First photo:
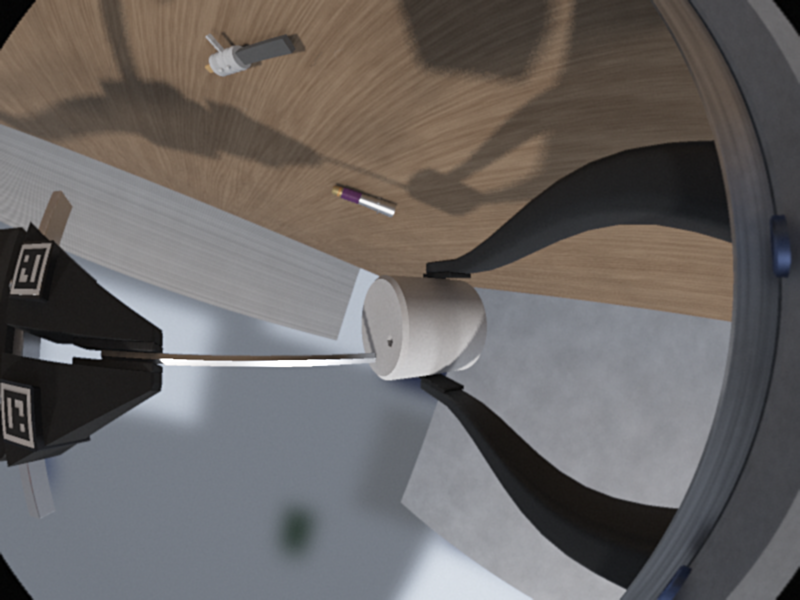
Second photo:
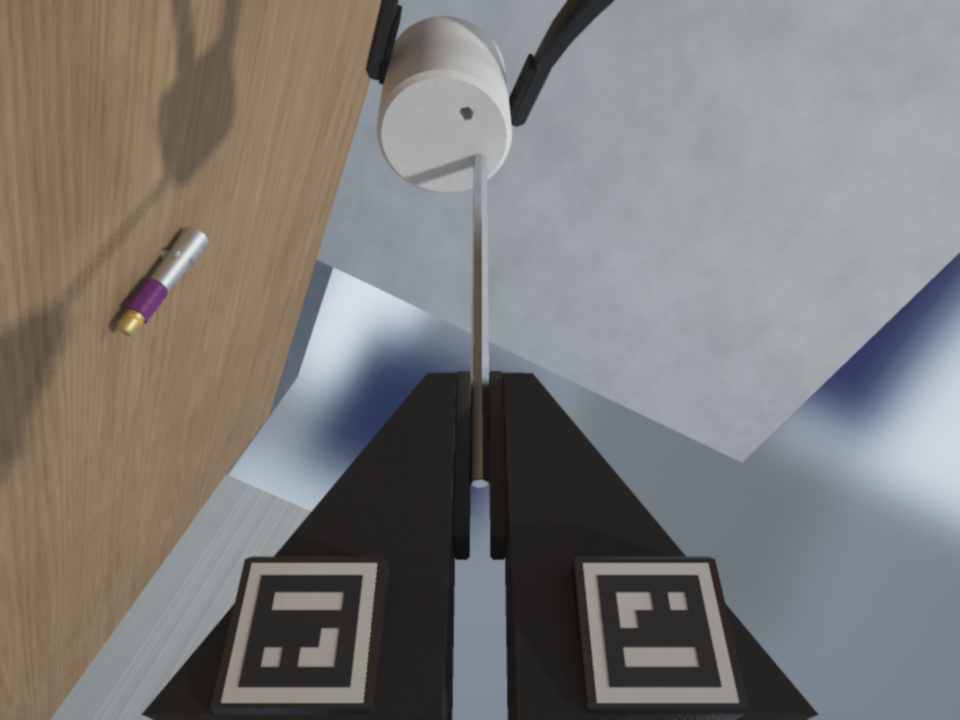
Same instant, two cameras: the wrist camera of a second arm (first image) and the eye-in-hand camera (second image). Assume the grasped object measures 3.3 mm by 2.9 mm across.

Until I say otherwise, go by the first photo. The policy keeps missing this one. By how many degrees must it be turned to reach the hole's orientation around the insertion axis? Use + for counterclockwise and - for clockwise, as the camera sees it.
-7°

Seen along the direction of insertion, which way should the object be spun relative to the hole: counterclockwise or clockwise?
It should be spun clockwise.

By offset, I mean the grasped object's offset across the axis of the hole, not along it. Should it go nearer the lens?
Yes

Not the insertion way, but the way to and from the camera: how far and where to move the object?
11 mm closer to the camera

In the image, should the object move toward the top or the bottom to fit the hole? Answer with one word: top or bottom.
top

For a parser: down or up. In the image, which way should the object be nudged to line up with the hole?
up

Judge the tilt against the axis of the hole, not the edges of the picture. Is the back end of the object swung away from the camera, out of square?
Yes
